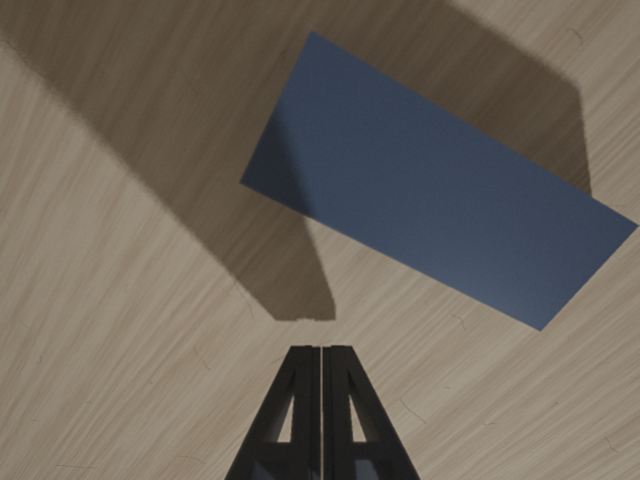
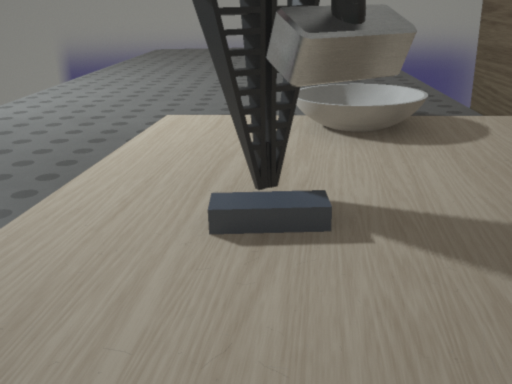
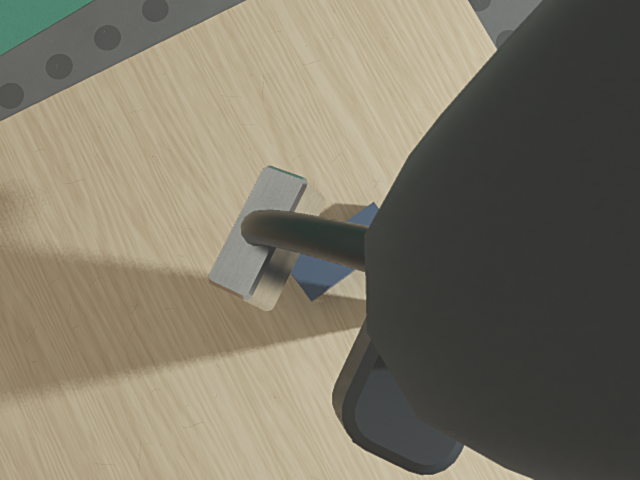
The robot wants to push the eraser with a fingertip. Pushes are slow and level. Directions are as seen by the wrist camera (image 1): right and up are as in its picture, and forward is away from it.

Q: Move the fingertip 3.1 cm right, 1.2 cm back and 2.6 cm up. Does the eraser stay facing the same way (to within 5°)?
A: No.
